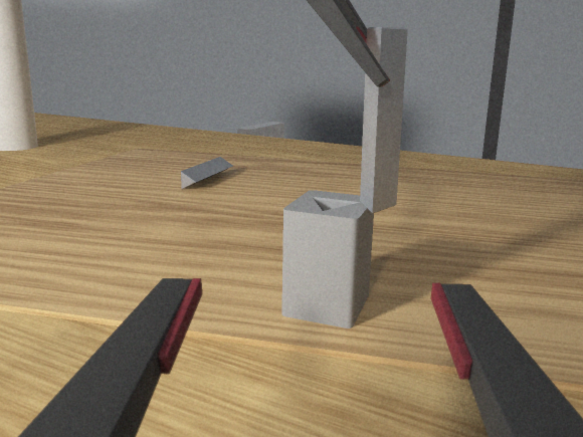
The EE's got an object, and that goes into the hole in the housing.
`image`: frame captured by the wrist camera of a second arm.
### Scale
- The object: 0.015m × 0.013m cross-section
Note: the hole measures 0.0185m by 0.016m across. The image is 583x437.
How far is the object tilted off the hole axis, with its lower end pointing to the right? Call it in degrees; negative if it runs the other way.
1
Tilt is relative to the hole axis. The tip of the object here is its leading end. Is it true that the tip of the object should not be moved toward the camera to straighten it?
No
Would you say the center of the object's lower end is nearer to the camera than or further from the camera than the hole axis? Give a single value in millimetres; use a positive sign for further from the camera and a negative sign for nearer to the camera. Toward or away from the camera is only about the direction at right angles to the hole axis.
-4.7
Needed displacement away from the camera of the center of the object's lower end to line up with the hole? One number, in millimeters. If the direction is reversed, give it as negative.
4.7
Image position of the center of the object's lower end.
(376, 207)
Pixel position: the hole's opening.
(331, 203)
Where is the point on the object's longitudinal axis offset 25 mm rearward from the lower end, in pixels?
(379, 146)
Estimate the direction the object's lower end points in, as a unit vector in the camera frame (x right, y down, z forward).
[-0.02, 0.95, 0.30]
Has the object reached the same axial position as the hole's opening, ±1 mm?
Yes
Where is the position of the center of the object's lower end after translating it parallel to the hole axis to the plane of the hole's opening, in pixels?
(376, 208)
